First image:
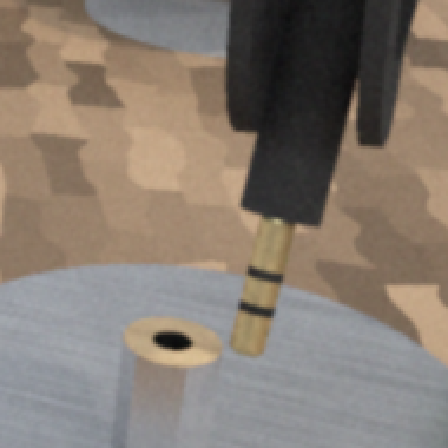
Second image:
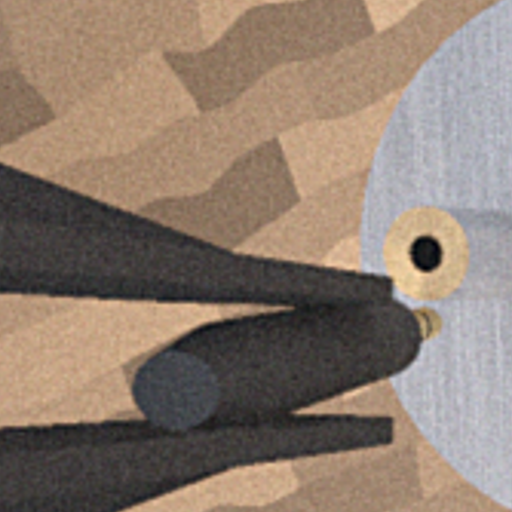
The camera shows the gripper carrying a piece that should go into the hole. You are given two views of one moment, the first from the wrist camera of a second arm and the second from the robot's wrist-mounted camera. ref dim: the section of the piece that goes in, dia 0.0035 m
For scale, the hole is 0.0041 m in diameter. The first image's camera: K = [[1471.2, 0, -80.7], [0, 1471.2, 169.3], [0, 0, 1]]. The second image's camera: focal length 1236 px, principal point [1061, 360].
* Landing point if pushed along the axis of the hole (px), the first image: [244, 358]
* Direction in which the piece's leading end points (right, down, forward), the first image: [-0.21, 0.97, 0.11]
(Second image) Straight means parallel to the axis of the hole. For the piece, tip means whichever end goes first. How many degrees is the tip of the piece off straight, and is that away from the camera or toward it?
19°, away from the camera
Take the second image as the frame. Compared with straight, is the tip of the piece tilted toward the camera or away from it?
The tip is tilted 19° away from the camera.
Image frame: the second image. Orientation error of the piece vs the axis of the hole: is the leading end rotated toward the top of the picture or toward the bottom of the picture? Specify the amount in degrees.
Up, 3°
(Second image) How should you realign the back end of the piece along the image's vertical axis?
Tilt it up
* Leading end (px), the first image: [245, 353]
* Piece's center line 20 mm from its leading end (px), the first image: [294, 156]
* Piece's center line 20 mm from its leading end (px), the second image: [352, 343]
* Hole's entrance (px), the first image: [172, 341]
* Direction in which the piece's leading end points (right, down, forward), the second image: [-0.17, -0.12, 0.98]
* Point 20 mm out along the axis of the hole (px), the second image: [277, 250]
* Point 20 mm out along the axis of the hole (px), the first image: [196, 157]
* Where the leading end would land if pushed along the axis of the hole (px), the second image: [429, 322]
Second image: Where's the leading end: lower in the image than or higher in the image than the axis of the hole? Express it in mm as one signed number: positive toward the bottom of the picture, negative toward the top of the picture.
7
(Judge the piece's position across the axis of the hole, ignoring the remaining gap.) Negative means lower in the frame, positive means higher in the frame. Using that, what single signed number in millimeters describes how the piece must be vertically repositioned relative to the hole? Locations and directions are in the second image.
+7 mm
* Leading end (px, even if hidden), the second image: [426, 323]
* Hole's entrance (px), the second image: [426, 253]
